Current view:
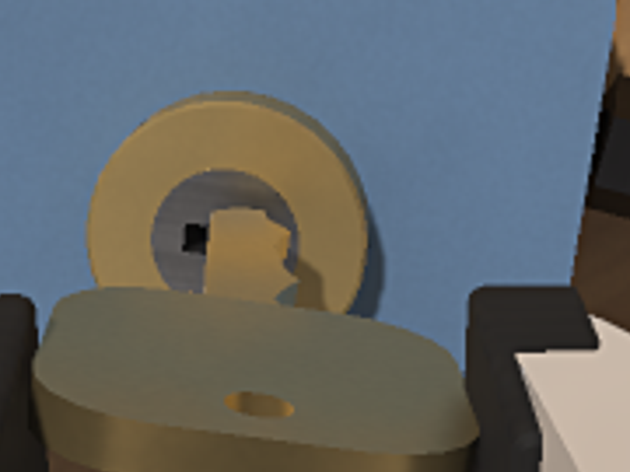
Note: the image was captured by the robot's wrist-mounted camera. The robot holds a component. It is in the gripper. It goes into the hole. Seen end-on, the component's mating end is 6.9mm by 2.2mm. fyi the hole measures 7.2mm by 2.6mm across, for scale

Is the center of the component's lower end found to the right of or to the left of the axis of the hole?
right

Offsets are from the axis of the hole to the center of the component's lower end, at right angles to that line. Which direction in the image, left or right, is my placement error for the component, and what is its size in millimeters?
Right, 2.5 mm

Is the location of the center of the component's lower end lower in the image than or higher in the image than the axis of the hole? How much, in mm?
higher, 2.5 mm

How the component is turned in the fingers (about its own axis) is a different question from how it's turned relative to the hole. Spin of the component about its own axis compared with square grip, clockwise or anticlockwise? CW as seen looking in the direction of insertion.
clockwise

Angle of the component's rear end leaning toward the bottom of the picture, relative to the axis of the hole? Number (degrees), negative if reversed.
+1

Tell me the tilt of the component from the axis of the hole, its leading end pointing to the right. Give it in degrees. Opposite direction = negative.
-6

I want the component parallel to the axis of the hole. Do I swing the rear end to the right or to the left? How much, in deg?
left, 6 degrees
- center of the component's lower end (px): [250, 221]
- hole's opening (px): [225, 242]
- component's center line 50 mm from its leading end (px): [254, 431]
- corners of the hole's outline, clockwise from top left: [185, 222], [268, 233], [265, 262], [182, 251]
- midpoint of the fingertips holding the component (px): [254, 388]
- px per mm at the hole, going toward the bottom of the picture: 11.3
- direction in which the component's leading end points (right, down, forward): [-0.03, -0.30, 0.95]
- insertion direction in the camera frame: [0.08, -0.29, 0.95]
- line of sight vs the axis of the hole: 15 degrees

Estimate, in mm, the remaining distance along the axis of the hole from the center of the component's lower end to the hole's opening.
Unclear when looking along the axis: roughly 0 to 7 mm. A side view would help.
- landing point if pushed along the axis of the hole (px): [254, 215]
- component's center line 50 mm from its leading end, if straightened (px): [159, 416]
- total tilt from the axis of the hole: 6 degrees
